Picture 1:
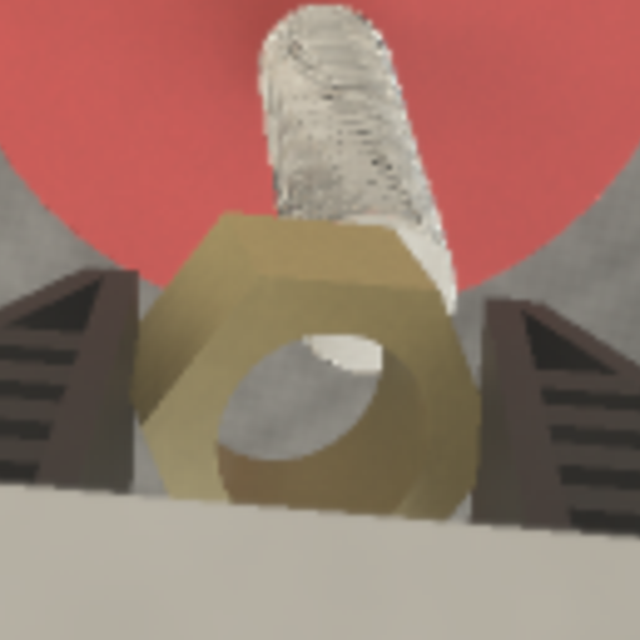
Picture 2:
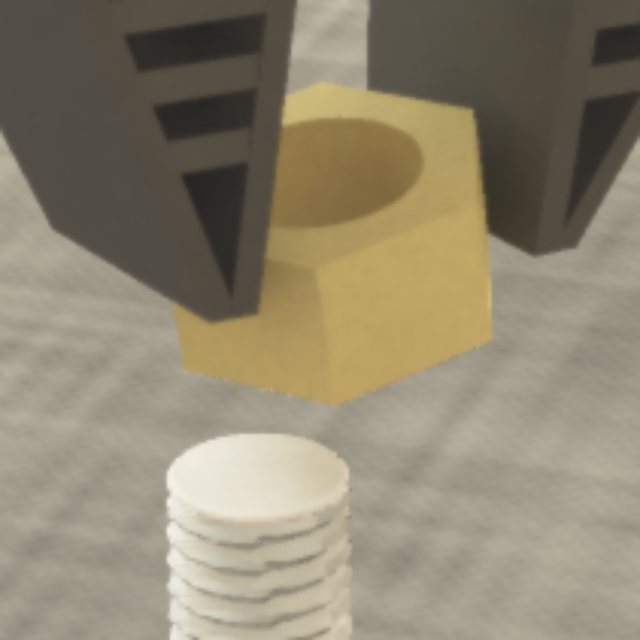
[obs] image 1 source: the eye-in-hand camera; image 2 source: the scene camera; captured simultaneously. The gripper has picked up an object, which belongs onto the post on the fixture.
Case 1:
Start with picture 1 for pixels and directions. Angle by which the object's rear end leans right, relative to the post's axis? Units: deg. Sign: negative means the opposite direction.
11
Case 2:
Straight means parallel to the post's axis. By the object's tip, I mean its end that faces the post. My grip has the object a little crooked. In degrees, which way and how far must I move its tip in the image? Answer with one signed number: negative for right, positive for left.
-11°
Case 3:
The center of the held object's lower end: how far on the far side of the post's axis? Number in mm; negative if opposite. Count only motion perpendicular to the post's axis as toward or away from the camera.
-1
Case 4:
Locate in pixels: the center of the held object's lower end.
(284, 363)
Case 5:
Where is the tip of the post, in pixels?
(372, 296)
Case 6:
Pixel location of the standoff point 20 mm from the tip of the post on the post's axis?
(404, 454)
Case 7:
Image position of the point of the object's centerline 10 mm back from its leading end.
(323, 438)
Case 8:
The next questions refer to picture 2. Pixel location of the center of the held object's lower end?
(339, 309)
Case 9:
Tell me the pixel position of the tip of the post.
(258, 471)
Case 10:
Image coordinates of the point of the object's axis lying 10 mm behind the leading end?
(319, 174)
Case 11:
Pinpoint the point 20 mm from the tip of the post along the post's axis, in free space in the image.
(252, 178)
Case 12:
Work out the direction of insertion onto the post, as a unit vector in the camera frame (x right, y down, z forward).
[0.03, 0.89, 0.46]
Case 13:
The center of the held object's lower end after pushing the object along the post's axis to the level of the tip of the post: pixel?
(340, 442)
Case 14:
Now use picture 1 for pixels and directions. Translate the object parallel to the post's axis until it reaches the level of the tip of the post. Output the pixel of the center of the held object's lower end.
(276, 295)
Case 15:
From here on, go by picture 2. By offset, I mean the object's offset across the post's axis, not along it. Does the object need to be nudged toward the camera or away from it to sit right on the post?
Toward it
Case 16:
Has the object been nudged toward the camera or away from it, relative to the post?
Away from it
